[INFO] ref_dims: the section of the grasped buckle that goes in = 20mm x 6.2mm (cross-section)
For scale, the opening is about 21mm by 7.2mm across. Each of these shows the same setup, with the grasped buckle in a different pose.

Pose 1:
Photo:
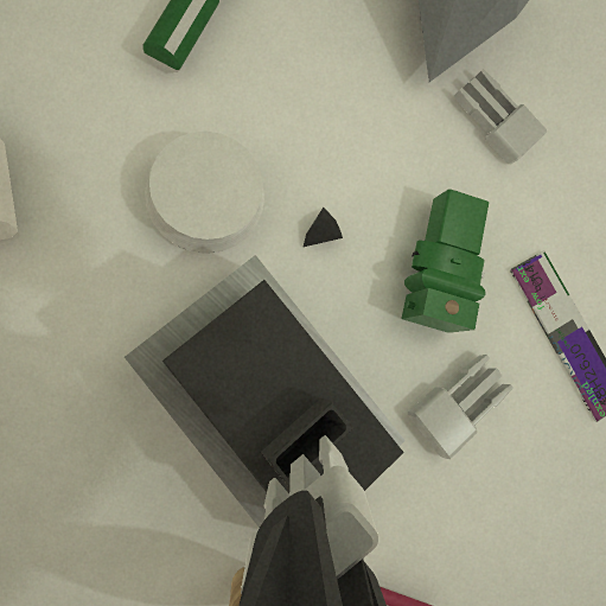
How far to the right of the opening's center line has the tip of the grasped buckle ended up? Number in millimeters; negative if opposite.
-5

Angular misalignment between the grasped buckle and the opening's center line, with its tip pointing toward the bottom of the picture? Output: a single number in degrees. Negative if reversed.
-10.0

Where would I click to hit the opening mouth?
(311, 444)

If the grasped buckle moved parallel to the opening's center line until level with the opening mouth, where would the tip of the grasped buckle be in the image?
(293, 458)

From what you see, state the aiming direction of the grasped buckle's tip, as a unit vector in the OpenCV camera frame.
[0.05, 0.00, 1.00]

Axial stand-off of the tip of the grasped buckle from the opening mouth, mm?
14 mm

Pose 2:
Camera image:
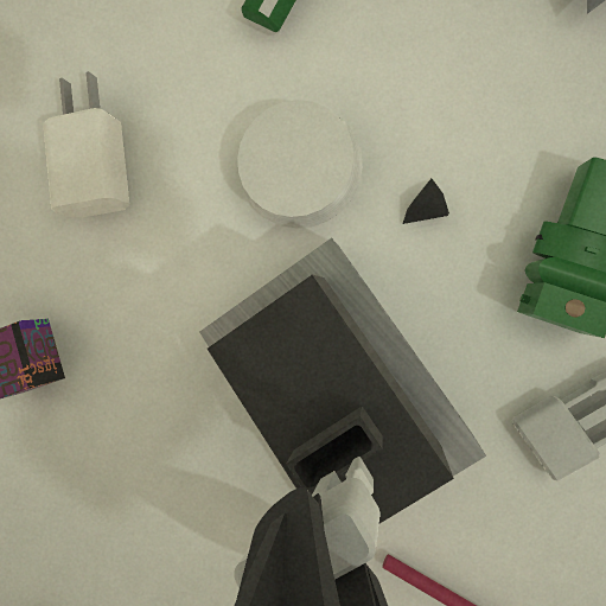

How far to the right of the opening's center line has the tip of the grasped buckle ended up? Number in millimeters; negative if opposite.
+2

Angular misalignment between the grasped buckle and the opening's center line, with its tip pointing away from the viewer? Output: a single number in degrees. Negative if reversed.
+2.7

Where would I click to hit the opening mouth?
(333, 456)

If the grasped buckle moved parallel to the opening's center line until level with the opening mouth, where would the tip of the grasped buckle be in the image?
(338, 473)

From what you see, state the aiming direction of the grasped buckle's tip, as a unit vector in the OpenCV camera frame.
[0.24, 0.10, 0.97]

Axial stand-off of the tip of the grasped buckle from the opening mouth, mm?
9 mm
